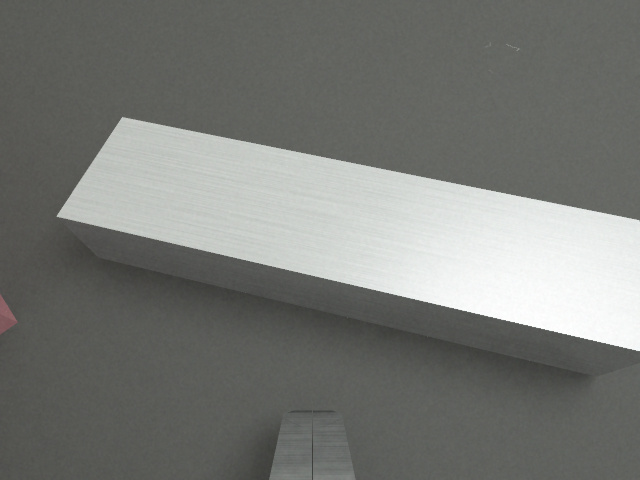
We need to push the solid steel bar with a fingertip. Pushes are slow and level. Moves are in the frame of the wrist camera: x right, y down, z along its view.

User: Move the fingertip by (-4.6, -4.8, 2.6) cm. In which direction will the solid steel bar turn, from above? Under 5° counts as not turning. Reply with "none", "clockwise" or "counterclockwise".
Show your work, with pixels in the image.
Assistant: The push goes from (312, 420) to (167, 230).
In the image, it goes mostly up.
The center of mass is at (347, 240). Projected to the push's height, it's at (346, 246).
The push's line passes left of the center of mass.
Pushing up, left of the center of mass, turns it clockwise.
Answer: clockwise
